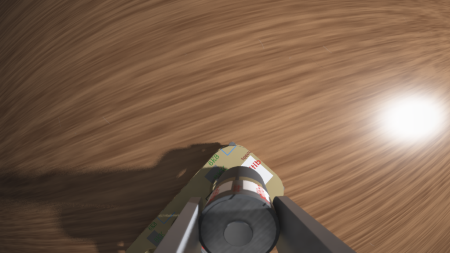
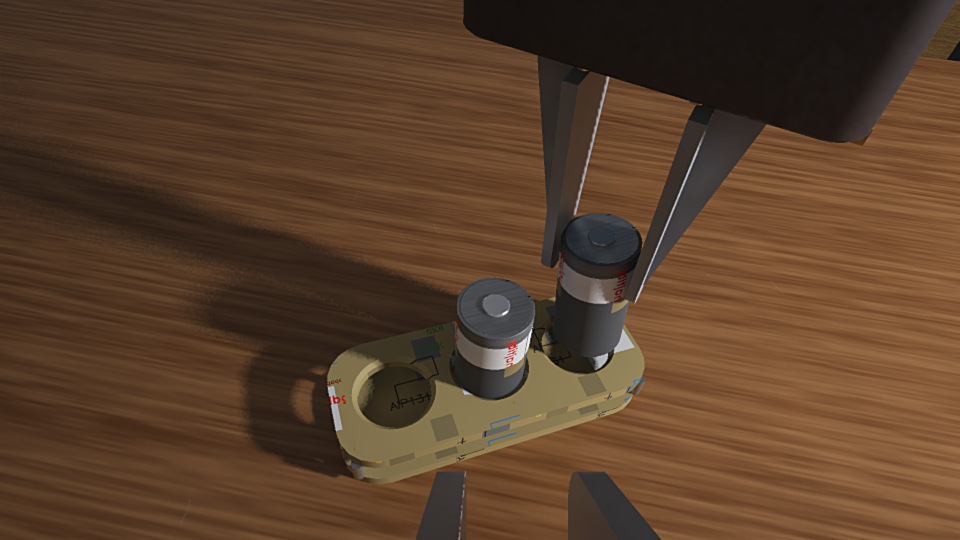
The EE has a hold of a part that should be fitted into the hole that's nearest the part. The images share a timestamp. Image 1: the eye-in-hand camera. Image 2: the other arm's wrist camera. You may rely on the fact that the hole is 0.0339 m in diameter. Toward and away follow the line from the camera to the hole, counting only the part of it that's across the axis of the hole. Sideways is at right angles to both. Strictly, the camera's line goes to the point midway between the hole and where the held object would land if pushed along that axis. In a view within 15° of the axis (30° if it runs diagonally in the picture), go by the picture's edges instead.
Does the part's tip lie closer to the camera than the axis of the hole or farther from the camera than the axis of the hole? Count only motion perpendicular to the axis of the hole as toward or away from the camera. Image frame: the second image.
Farther
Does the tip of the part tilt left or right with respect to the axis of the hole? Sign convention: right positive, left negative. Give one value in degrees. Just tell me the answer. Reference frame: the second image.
+5
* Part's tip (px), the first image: [240, 189]
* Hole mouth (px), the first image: [236, 192]
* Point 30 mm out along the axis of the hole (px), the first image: [238, 207]
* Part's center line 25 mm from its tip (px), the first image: [239, 202]
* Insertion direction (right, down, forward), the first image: [0.00, 0.03, 1.00]
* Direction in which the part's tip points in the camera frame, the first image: [0.09, 0.01, 1.00]
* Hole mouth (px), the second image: [576, 341]
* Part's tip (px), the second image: [586, 329]
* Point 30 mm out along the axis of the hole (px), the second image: [587, 303]
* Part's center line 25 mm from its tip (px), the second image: [592, 296]
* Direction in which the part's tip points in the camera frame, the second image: [0.04, 0.70, 0.72]
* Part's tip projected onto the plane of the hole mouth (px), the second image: [584, 338]
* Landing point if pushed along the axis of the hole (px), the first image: [239, 187]
